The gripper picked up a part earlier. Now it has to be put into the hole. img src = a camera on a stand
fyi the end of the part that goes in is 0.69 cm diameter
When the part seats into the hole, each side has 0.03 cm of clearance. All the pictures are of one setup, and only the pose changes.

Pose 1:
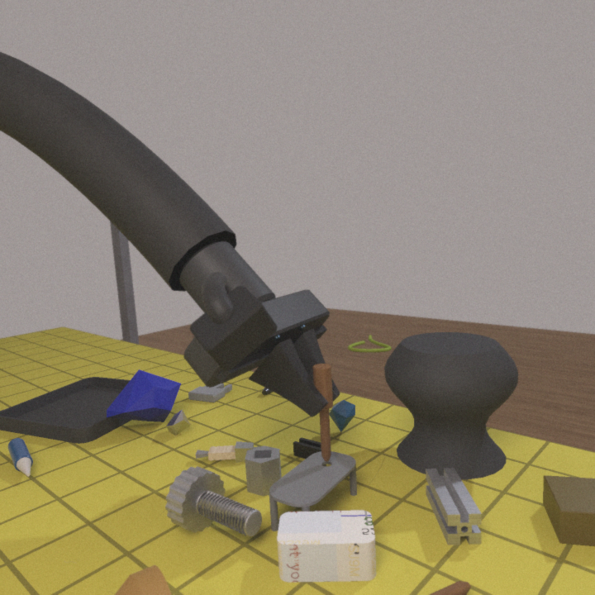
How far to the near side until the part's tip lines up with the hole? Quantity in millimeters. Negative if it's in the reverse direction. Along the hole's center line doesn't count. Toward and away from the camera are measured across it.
-0.1
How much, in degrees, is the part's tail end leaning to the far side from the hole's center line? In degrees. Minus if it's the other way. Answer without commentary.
0

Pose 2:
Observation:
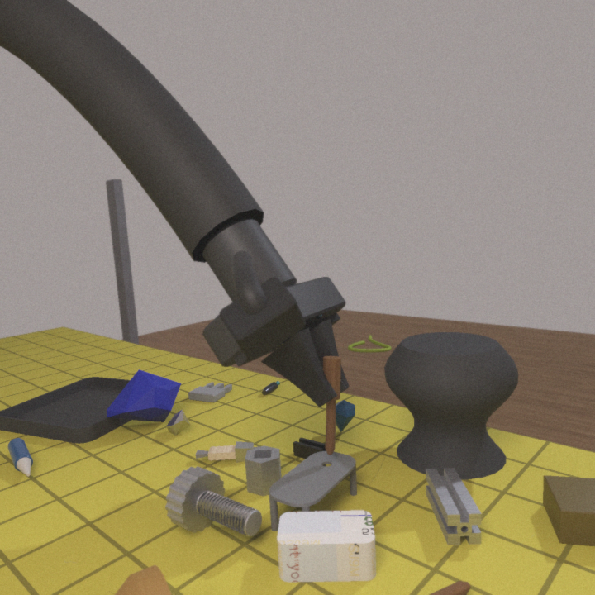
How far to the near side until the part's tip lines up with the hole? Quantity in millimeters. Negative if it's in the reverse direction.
1.3
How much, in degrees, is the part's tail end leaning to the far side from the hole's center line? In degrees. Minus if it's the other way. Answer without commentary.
6

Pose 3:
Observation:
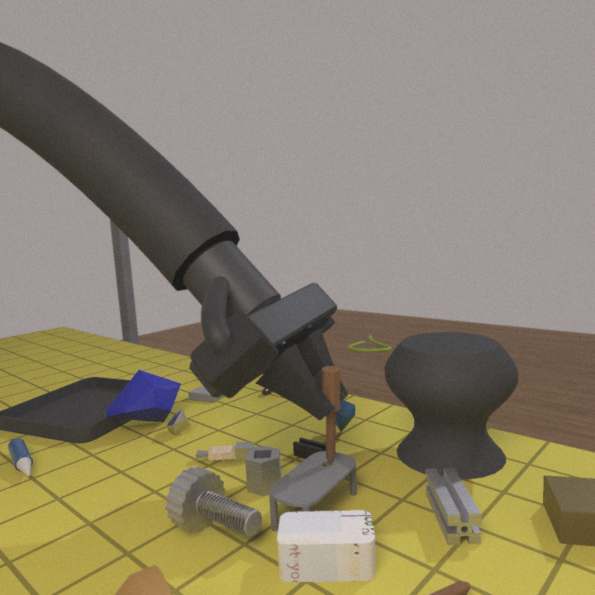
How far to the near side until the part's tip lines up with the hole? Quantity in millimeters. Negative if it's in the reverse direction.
0.9
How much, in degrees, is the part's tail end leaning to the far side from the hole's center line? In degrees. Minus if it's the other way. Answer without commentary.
0
